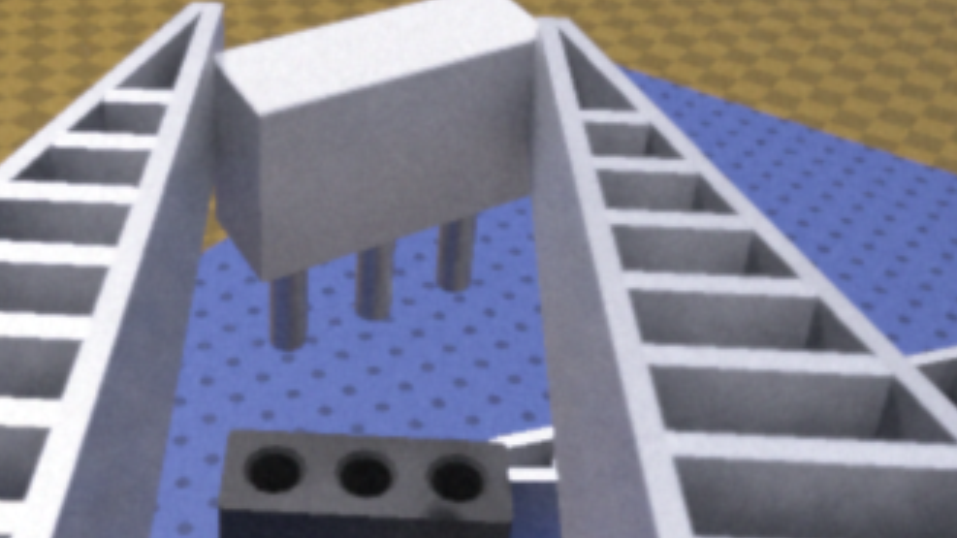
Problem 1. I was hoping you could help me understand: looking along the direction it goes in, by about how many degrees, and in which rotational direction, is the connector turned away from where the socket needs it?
30° counterclockwise
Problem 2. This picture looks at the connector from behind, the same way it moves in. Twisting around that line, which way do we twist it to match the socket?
Clockwise.
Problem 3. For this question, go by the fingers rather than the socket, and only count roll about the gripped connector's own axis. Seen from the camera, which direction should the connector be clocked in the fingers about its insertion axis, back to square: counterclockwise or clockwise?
clockwise
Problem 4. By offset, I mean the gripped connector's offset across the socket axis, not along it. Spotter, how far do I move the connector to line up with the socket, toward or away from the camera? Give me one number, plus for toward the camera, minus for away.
+7.3 mm
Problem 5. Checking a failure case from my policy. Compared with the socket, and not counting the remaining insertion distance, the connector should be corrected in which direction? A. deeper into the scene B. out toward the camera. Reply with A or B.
B
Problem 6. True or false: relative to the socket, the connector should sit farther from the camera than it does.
False
